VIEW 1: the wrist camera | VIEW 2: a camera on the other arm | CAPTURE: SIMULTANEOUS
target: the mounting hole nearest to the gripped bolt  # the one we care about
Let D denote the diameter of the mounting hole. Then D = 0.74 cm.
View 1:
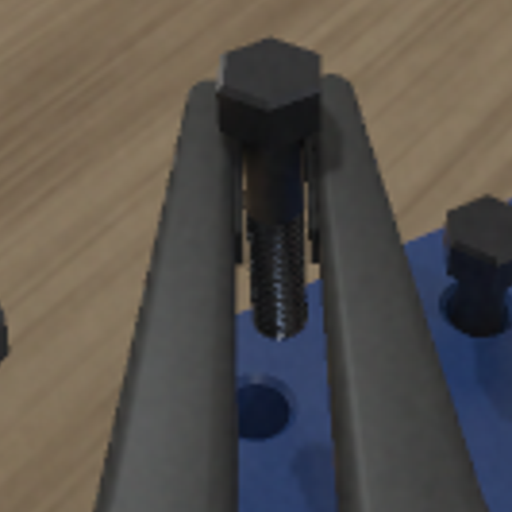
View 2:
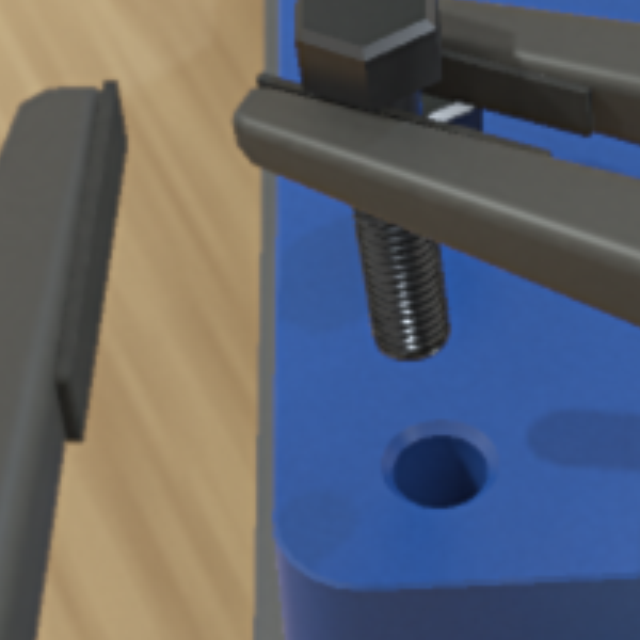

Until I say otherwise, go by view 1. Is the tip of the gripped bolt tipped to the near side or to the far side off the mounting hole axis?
near side
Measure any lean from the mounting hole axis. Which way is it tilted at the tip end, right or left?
right
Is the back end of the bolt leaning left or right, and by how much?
Left, 3°
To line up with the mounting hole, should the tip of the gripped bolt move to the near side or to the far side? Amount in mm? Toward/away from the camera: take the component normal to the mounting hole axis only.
3.3 mm to the near side
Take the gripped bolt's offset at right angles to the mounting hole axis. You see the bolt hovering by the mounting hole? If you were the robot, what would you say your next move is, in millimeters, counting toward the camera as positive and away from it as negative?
+3.3 mm
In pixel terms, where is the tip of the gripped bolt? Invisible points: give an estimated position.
[279, 319]
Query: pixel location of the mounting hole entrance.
[256, 407]
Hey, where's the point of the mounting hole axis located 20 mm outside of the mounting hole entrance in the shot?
[258, 283]
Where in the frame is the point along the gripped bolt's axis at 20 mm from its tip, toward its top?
[273, 175]
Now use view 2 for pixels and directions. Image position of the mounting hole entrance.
[440, 464]
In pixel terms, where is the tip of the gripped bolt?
[412, 334]
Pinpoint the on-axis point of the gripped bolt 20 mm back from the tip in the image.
[384, 140]
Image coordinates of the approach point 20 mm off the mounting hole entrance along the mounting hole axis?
[433, 279]
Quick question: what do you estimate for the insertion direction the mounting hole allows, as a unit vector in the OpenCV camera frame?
[0.00, 0.72, 0.69]
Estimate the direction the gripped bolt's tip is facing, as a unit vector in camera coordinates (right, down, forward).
[0.06, 0.71, 0.70]
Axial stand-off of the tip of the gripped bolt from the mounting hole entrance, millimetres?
10.6 mm
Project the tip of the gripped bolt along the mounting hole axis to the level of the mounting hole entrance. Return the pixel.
[416, 429]
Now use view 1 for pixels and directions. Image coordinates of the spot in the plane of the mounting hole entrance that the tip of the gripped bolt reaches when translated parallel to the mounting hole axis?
[277, 382]
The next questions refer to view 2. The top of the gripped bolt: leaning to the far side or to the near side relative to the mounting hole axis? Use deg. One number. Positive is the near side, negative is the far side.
1
